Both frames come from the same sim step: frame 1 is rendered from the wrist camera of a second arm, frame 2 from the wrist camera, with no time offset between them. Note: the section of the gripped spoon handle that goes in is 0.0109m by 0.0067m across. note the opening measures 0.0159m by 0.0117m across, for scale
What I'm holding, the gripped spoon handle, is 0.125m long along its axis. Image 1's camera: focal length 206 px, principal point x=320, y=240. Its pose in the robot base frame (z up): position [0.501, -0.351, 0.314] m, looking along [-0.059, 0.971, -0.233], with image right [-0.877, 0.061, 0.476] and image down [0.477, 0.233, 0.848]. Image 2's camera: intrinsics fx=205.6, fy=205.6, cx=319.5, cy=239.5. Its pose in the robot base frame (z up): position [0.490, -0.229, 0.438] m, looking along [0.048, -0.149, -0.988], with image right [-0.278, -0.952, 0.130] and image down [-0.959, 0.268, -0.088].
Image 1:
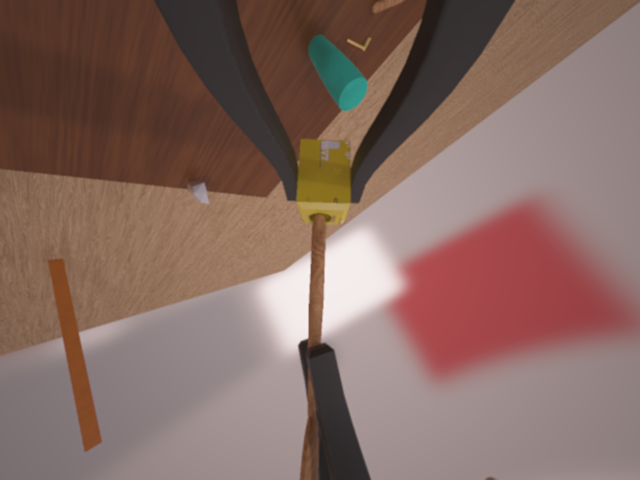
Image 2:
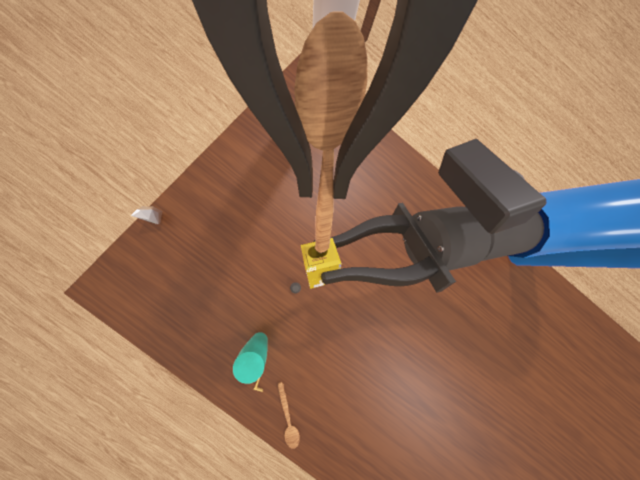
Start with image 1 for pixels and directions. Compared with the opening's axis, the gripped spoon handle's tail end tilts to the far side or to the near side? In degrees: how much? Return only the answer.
Near side, 3.2°
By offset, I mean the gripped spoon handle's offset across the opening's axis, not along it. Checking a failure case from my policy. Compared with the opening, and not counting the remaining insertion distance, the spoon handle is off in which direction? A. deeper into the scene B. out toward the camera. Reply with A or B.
B
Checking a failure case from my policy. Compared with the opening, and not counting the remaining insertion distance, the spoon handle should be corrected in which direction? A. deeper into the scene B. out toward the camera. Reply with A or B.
A
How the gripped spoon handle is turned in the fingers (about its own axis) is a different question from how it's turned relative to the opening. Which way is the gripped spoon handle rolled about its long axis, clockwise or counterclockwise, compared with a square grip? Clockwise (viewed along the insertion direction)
Counterclockwise
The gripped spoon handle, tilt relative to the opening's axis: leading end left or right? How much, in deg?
0.0°
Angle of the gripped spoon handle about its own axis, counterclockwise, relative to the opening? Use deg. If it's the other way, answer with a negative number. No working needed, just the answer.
5.7
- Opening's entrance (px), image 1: x=320, y=218
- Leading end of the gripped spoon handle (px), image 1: x=319, y=217
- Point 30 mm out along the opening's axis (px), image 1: x=317, y=276
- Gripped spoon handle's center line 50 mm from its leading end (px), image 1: x=315, y=322
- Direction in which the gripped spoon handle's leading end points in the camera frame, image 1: [0.04, -0.96, 0.28]
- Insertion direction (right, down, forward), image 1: [0.04, -0.97, 0.23]
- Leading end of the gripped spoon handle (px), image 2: x=322, y=249
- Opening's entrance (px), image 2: x=317, y=251
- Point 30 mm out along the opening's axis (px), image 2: x=316, y=227
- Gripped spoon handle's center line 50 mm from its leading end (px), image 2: x=325, y=203
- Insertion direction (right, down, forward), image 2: [0.03, 0.56, 0.82]
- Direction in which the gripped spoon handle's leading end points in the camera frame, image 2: [-0.02, 0.58, 0.82]
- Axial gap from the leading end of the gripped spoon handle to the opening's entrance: 0.5 mm
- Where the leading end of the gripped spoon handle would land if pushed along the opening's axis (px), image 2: x=322, y=250
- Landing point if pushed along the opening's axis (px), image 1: x=319, y=216
